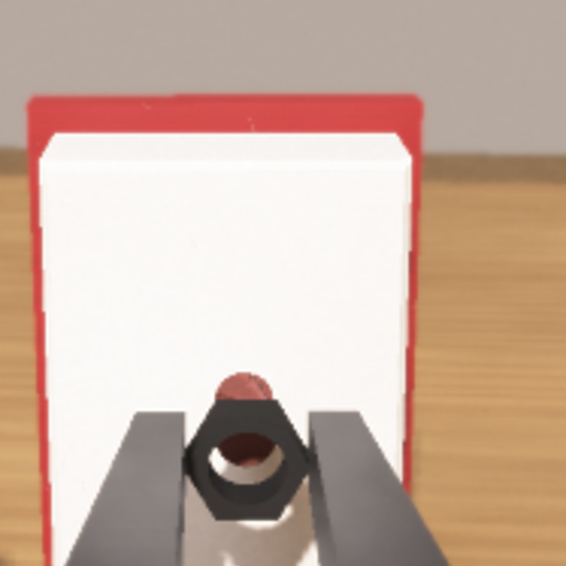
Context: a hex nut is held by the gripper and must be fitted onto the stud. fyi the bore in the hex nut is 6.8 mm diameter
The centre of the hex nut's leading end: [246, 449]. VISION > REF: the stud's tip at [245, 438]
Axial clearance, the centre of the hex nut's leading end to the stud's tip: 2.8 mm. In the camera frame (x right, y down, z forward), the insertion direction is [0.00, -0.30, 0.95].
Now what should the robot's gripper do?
It's lined up and straight, so slide it straight on.
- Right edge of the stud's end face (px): [277, 436]
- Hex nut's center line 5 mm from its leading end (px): [247, 468]
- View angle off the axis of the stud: 20°
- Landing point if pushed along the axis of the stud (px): [245, 438]
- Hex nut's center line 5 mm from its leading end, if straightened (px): [247, 468]
